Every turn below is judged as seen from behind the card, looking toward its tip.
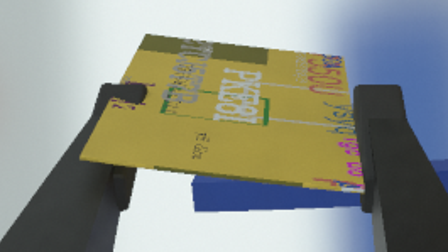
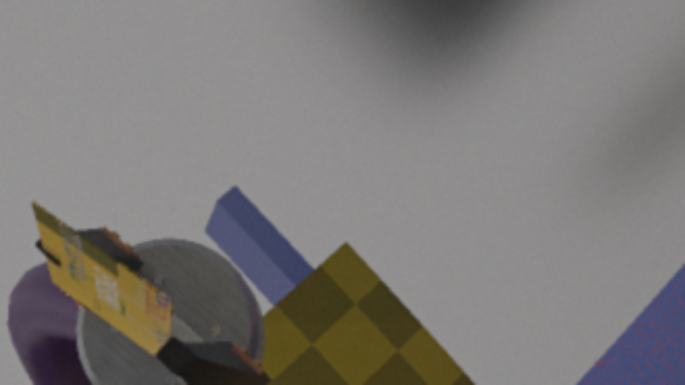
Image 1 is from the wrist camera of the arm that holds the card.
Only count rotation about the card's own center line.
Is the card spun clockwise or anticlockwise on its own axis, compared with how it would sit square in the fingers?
Clockwise
